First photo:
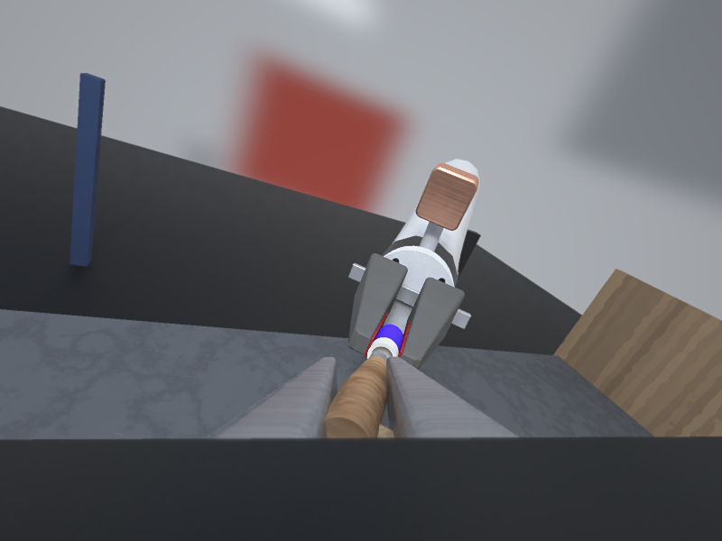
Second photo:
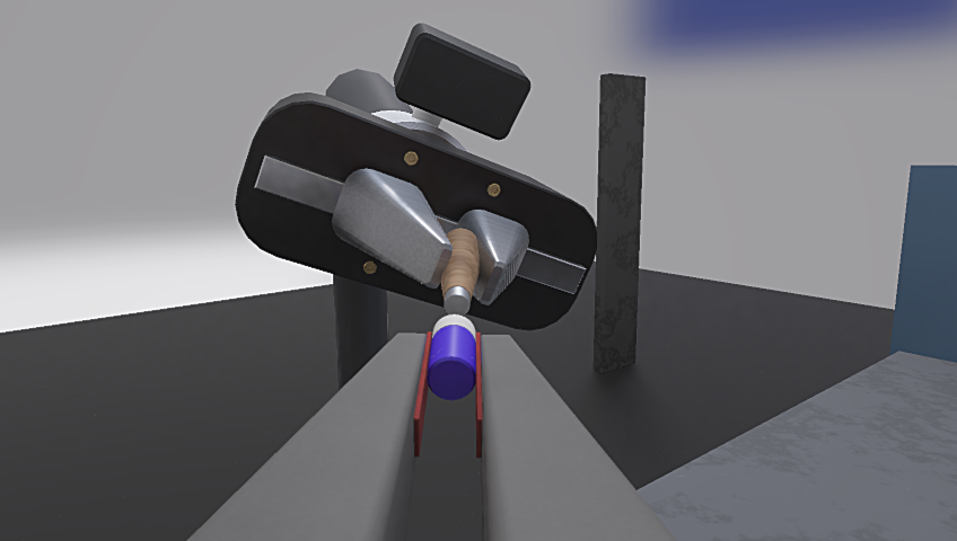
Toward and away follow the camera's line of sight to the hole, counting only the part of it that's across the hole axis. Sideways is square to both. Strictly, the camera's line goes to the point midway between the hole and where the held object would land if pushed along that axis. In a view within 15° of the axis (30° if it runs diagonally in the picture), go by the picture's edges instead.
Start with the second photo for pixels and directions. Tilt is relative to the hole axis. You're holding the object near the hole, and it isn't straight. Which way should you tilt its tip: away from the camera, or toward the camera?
toward
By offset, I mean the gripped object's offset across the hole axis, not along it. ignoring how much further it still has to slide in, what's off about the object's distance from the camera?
it's too close
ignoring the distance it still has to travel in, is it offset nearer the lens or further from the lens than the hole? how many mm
nearer the lens, 3 mm
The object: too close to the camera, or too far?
Too close
